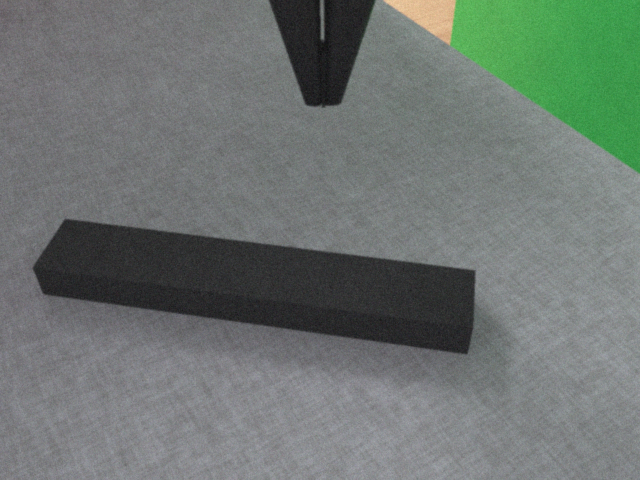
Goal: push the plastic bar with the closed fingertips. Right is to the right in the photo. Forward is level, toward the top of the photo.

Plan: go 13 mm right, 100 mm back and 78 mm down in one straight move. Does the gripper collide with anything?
Yes.
